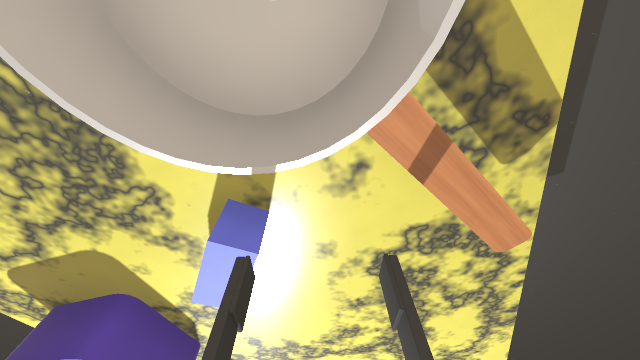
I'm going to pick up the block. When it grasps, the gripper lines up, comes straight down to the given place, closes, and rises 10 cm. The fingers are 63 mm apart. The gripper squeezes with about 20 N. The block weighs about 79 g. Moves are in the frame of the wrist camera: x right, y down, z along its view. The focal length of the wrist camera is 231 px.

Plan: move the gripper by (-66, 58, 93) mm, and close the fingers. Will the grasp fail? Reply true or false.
true
